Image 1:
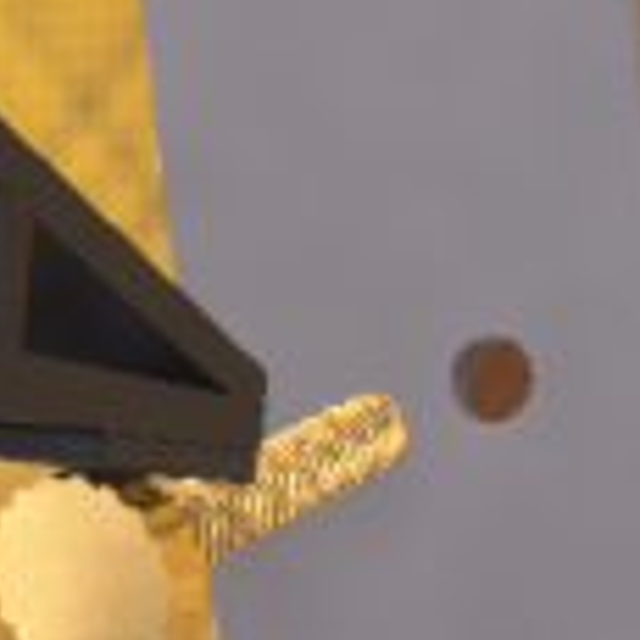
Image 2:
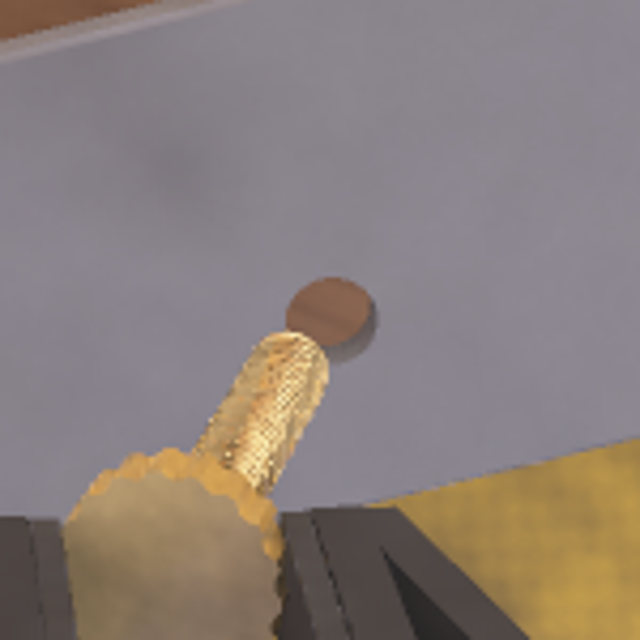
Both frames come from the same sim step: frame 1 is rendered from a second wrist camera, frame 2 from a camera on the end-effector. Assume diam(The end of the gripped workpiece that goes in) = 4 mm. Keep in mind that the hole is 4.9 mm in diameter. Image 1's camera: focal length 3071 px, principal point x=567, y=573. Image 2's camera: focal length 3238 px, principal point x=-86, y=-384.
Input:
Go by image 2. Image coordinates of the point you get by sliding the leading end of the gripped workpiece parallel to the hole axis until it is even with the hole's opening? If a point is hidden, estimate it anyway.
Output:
x=261, y=284
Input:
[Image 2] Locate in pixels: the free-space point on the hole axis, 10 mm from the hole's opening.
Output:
x=362, y=403
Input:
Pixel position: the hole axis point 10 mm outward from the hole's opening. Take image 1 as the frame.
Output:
x=425, y=362
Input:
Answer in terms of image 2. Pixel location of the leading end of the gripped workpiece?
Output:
x=290, y=368
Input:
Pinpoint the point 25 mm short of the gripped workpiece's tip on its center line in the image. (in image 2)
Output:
x=180, y=559
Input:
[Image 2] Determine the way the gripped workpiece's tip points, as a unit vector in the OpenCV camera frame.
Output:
[0.29, -0.10, 0.95]
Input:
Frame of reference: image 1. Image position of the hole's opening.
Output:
x=491, y=379
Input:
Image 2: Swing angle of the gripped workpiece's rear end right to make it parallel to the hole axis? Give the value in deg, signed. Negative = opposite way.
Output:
15.7
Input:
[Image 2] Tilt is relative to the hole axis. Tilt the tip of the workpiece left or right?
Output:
Left
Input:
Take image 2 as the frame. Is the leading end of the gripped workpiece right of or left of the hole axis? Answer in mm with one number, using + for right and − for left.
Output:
-2.8
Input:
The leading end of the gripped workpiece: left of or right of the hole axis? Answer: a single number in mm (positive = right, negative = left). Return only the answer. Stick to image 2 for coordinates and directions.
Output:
-2.8
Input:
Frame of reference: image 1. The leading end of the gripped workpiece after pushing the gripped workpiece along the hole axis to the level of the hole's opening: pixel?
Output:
x=448, y=443
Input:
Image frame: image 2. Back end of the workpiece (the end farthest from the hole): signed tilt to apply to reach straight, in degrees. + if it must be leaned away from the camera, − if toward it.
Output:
11.3°
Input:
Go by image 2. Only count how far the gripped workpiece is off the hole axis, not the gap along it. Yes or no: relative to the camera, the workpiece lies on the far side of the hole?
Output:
No
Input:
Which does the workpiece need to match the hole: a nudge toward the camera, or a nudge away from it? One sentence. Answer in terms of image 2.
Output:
It needs a nudge away from the camera.
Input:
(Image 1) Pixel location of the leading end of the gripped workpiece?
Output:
x=375, y=428
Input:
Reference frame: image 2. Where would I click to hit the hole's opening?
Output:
x=331, y=321
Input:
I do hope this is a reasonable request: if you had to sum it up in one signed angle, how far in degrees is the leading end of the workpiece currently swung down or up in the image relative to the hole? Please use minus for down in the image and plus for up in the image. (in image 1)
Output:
+19.1°
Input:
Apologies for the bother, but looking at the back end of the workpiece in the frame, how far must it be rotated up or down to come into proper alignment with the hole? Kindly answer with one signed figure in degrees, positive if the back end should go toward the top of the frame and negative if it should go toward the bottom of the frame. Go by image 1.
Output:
+19.1°
